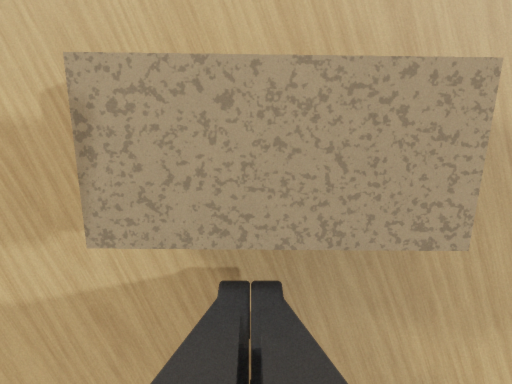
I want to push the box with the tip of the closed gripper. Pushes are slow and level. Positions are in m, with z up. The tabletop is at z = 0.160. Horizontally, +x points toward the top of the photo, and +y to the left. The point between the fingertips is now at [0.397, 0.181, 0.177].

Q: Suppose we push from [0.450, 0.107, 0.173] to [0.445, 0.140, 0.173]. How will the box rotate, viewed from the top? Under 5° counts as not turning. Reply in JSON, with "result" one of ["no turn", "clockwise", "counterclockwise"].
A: {"result": "no turn"}
